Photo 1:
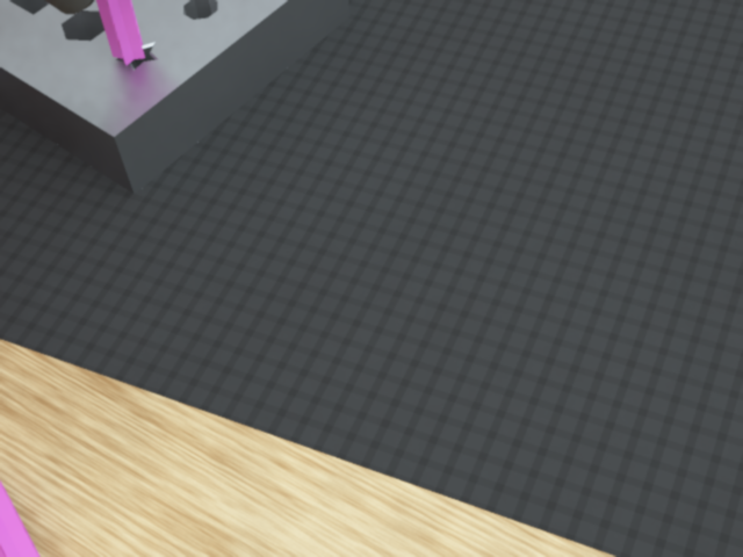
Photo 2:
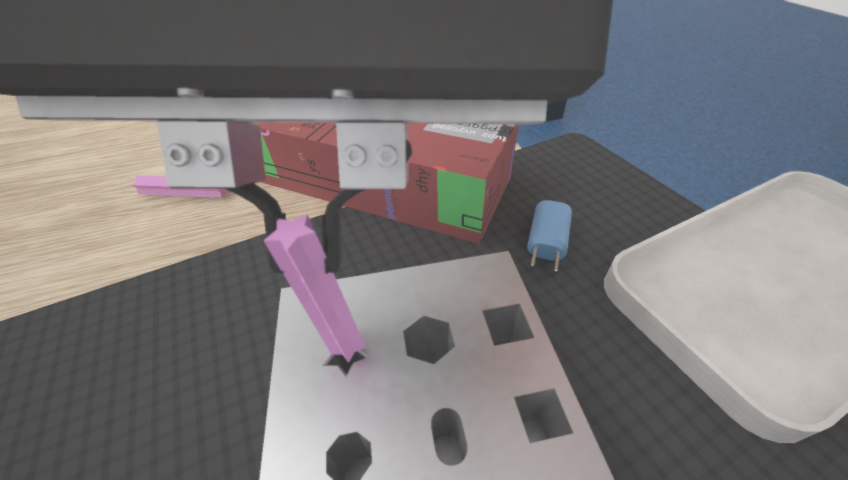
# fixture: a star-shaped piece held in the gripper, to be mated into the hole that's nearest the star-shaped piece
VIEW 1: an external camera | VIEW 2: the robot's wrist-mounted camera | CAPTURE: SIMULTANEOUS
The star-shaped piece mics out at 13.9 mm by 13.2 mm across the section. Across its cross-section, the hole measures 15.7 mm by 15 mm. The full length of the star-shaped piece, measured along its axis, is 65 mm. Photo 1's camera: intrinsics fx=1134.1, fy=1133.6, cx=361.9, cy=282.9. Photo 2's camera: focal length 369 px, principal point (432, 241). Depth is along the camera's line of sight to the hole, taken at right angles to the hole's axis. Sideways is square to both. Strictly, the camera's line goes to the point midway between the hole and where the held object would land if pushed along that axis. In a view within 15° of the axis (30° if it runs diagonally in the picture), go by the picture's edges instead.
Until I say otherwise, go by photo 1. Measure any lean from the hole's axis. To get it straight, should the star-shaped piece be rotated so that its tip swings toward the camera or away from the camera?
Toward the camera

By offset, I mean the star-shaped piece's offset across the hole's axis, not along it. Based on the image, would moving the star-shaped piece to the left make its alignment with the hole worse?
Yes

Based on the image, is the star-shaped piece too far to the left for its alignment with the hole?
Yes

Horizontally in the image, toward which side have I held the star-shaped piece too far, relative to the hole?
The left.
